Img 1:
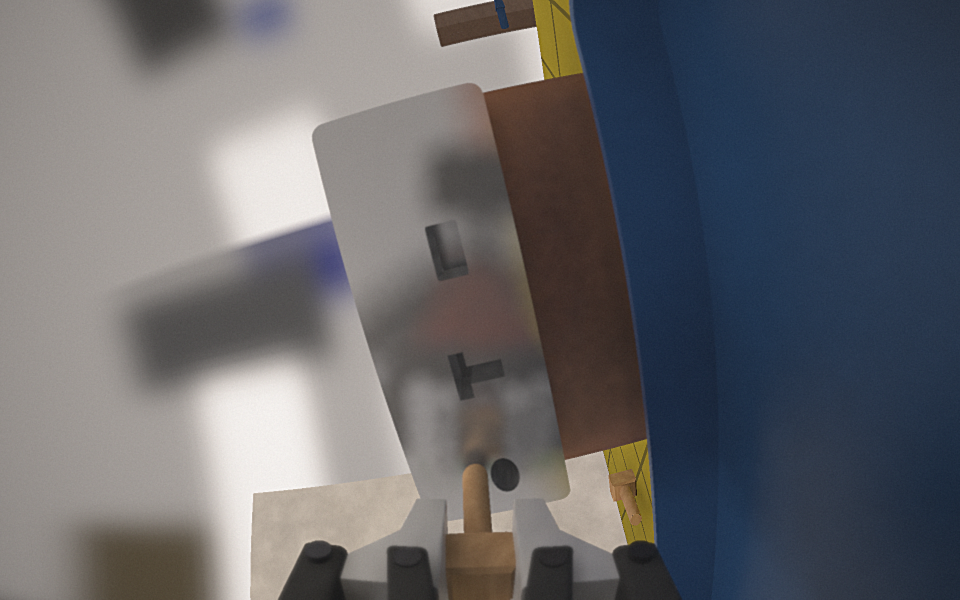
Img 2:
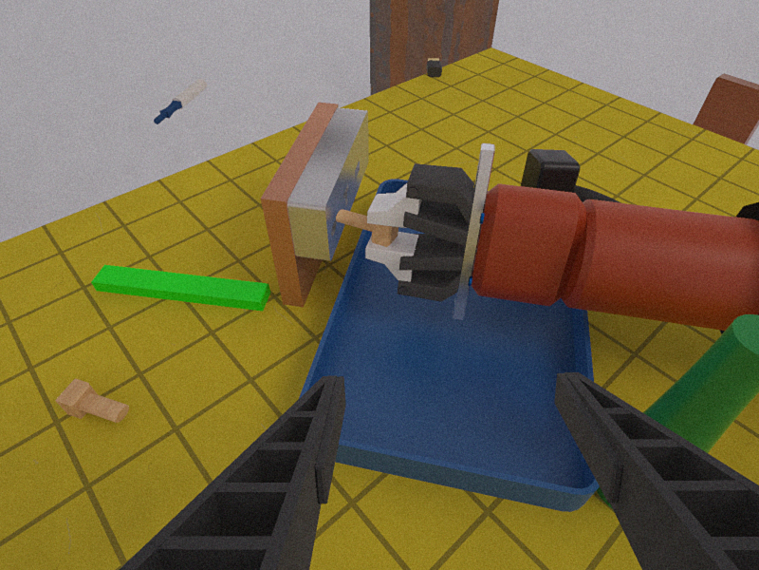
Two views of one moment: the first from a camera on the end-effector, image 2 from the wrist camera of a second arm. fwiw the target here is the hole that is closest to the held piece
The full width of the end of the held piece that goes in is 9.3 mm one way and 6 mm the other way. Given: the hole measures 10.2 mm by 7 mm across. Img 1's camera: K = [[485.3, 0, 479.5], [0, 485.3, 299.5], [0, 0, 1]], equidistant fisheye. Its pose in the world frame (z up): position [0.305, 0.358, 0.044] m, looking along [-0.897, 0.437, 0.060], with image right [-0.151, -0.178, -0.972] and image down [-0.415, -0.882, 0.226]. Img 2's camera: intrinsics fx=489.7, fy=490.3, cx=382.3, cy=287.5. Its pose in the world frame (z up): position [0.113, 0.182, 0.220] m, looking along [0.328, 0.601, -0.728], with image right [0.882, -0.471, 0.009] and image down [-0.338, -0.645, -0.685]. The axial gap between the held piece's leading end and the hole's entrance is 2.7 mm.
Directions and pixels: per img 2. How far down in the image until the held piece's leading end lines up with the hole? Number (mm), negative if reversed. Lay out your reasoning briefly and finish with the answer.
Tip at (339, 215), hole at (333, 228)
Gap along the axis ≈ 2.7 mm
Pushed straight in, it lands at (334, 214)
Its miss has a component of 13.6 px up in the image
Scale that way ≈ 1.93 px/mm
Offset = 13.6 / 1.93 = 7.0 mm
Answer: 7.0
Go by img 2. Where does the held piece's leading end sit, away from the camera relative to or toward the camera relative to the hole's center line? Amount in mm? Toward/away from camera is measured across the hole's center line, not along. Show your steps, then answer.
Img 2: tip at (339, 215), hole at (333, 228)
Img 1: tip at (475, 476), hole at (505, 475)
Let g be the gap along the axis, d the offset away from img 2's camera, and s the offset downward in img 2
s ≈ -7.1 mm
In img 2 it looks 2.1 mm out along the axis: 0.97 g + 0.23 d = 2.1
In img 1 it looks -0.1 mm out along the axis: 0.56 g - 0.71 d + 0.43 s = -0.1
Solving: g = 2.7 mm, d = -2.1 mm
Answer: Toward, 2.1 mm
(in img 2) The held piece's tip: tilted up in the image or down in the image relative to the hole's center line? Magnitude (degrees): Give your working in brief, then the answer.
Tip at (339, 215)
30 mm back along its center line: (392, 230)
If it were straight, that would be at (396, 222)
The difference has a component of 8.2 px down in the image
At about 1.99 px/mm, that's 8.2 / 1.99 = 4.1 mm
Its rear end leans asin(4.1 / 30) = 8° that way, so its tip points up in the image
Answer: Up, 8°
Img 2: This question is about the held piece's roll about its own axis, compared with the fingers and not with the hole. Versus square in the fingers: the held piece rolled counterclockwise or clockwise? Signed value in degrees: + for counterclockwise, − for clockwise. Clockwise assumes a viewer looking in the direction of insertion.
0
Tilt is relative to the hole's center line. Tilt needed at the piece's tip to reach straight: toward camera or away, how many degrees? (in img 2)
Toward, 10°
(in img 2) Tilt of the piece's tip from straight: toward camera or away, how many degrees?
Away, 10°
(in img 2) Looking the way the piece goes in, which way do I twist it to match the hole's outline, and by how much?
Counterclockwise, 13°
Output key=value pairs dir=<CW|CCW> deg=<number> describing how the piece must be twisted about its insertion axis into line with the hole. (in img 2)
dir=CCW deg=13
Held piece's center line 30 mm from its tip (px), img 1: (480, 584)
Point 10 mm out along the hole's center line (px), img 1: (506, 499)
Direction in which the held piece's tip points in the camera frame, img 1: [-0.04, -0.43, 0.90]
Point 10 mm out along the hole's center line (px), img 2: (352, 230)
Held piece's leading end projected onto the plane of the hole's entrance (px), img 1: (475, 470)
